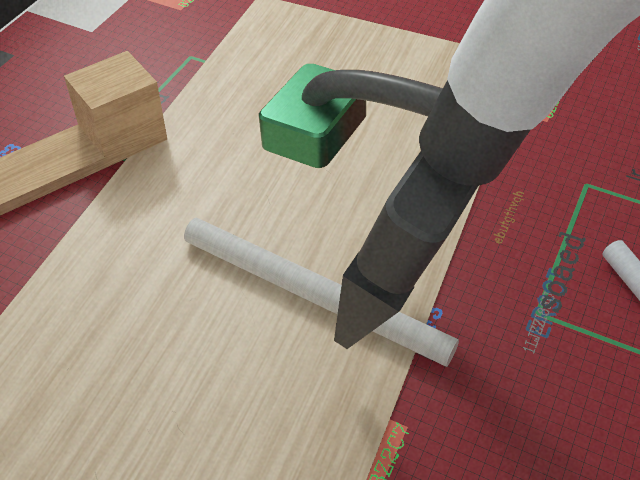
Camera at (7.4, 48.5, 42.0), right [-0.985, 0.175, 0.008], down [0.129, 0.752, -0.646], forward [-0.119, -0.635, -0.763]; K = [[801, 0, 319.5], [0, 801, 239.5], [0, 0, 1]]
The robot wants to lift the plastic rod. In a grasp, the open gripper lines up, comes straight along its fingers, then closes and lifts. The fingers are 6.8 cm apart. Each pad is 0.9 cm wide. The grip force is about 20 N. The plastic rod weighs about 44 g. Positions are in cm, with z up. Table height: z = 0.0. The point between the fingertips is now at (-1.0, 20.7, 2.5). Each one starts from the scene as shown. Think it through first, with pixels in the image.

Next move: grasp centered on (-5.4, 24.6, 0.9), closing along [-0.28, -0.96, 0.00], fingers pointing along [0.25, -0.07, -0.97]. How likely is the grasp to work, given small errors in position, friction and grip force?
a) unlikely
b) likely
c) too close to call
Open fingertips: (454, 405) and (454, 308)
Their height above the table: 0.9 cm
Way in: clear.
The fingers overlap it by 0.8 cm from their tips.
They meet a corner or a slope.
That's too steep for friction to hold.
Answer: a

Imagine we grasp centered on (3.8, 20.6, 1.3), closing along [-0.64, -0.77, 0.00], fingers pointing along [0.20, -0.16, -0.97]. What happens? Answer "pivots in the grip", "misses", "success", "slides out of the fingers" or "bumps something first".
Open fingertips: (263, 360) and (320, 280)
Their height above the table: 1.3 cm
Way in: a finger hits the plastic rod at (327, 279).
Answer: bumps something first

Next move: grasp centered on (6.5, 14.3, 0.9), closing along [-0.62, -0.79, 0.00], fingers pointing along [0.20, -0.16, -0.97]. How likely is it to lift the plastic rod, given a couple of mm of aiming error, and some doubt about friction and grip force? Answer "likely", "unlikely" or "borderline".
Open fingertips: (210, 287) and (264, 217)
Their height above the table: 0.9 cm
Way in: clear.
The fingers overlap it by 1.0 cm from their tips.
Width at the pads: 1.7 cm
Once gripped, the pads press on it about 5° from head-on.
Weight: about 44 g
Center of mass: (314, 287)
The pads can hold that.
Answer: likely
